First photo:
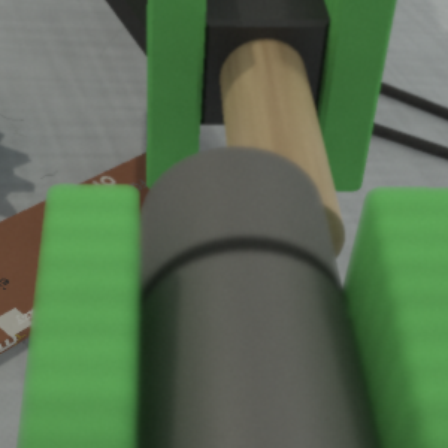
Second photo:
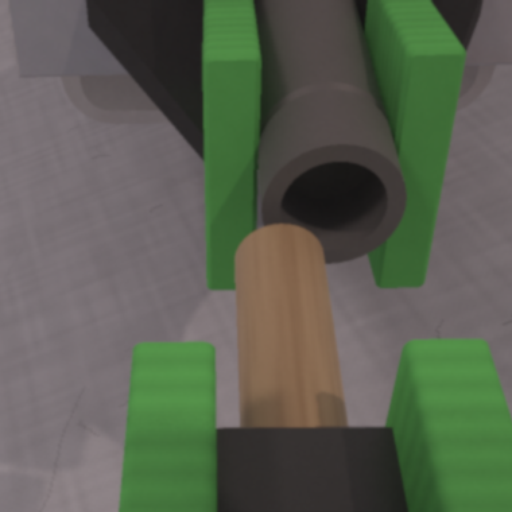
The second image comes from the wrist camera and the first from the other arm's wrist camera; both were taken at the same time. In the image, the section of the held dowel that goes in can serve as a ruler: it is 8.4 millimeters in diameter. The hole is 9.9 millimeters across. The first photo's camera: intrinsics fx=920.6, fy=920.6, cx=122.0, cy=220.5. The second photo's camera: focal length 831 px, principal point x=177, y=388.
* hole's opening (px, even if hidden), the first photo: x=231, y=221
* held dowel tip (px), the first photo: x=290, y=240
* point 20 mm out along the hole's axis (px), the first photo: x=218, y=81
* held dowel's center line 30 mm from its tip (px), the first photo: x=258, y=53
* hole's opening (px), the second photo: x=333, y=207
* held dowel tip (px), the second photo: x=279, y=260
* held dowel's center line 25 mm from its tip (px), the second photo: x=297, y=473
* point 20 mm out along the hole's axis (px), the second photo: x=359, y=362
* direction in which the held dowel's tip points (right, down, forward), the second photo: [0.03, -0.74, 0.67]
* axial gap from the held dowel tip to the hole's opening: 2.6 mm
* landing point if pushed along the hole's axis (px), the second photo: x=277, y=243
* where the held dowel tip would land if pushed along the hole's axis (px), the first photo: x=294, y=262

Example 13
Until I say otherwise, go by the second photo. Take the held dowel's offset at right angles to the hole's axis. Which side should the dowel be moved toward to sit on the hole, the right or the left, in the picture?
right

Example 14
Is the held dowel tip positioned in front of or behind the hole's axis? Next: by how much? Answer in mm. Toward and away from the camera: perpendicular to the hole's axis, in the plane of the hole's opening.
behind, 3.1 mm

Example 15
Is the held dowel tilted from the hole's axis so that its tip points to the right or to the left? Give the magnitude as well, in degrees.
0°

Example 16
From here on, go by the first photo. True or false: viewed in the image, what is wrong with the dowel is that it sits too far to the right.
True

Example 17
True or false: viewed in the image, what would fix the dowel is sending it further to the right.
False
